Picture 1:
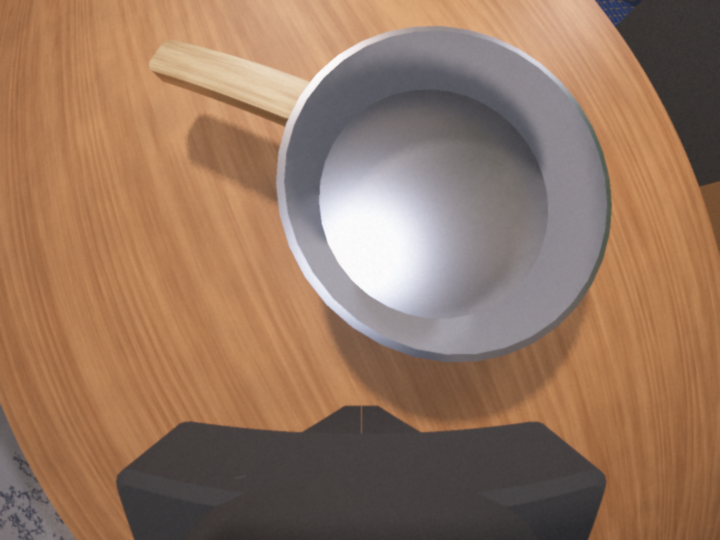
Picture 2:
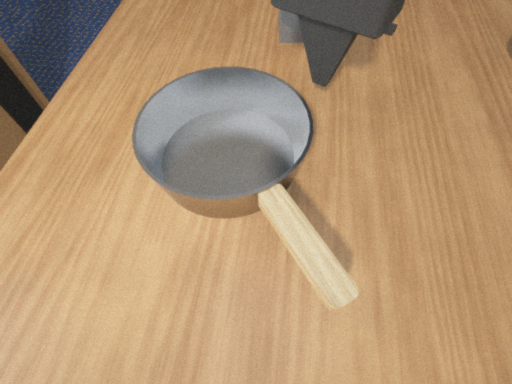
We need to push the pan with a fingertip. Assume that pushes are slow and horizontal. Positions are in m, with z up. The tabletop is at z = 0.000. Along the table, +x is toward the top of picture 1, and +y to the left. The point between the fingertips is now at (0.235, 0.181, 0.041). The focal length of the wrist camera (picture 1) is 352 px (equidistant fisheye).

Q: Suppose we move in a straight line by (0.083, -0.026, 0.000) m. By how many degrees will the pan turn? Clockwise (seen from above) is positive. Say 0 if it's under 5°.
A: 0

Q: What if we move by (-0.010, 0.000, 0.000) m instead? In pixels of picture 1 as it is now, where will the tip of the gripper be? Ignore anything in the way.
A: (361, 433)

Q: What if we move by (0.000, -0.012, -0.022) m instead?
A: (384, 398)
